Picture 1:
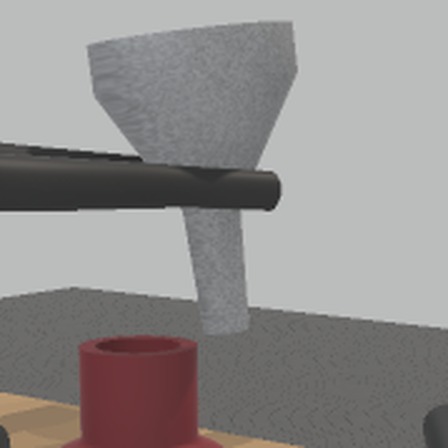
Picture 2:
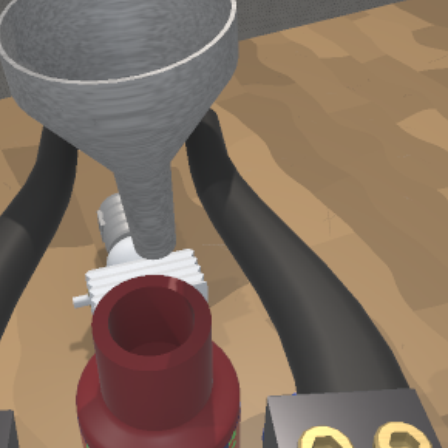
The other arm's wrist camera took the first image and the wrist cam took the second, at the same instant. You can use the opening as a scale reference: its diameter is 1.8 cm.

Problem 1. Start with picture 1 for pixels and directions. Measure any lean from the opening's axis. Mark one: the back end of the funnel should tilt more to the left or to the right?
right
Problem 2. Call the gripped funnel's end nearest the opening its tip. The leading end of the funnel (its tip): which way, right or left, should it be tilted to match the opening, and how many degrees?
Left, 7°
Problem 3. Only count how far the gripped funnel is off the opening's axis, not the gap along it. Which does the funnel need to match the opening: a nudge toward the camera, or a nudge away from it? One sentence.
It needs a nudge toward the camera.
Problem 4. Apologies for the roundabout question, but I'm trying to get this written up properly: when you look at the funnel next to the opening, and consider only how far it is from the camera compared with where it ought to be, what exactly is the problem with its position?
It's too far from the camera
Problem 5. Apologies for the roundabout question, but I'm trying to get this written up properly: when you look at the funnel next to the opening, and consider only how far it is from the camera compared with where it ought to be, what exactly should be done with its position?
Move it closer to the camera
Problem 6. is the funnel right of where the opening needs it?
yes
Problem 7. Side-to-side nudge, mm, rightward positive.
-18.8 mm
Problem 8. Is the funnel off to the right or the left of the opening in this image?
The right
